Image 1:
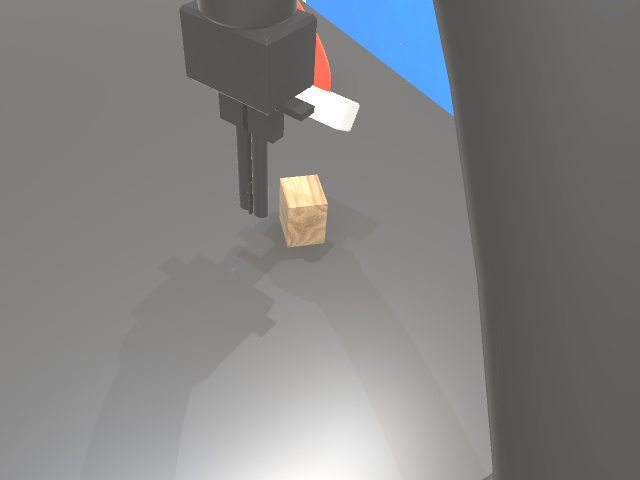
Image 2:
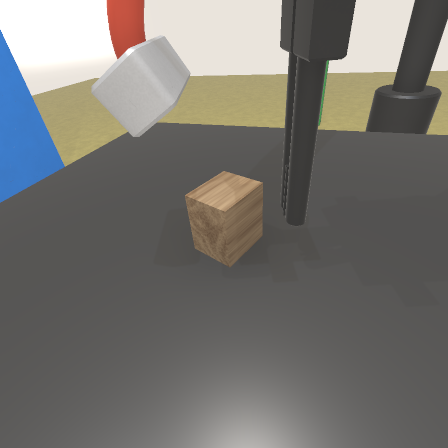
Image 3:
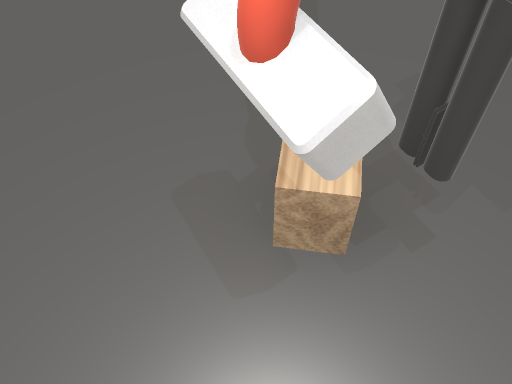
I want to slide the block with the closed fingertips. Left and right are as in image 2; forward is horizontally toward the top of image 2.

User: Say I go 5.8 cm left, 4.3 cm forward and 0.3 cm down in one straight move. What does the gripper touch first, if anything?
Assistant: The block
